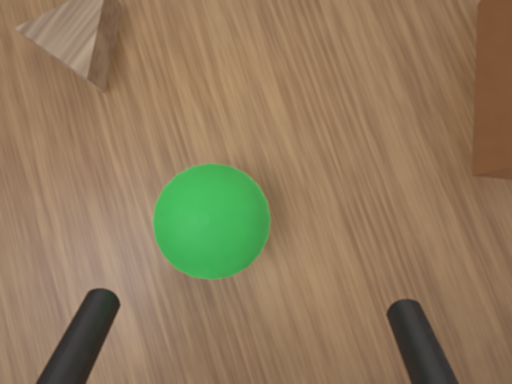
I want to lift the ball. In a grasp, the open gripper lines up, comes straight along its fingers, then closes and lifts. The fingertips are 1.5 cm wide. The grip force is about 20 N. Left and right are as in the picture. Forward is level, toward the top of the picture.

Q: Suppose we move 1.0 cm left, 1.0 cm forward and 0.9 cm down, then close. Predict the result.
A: A finger catches its edge, and pushes it aside.

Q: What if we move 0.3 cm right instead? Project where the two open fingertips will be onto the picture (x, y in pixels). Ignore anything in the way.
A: [128, 298] and [394, 308]

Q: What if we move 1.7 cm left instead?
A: [78, 298] and [344, 308]

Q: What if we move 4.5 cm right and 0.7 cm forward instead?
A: [231, 281] and [496, 291]

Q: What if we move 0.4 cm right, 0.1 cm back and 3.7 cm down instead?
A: [159, 283] and [365, 290]

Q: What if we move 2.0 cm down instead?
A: [139, 288] and [368, 296]
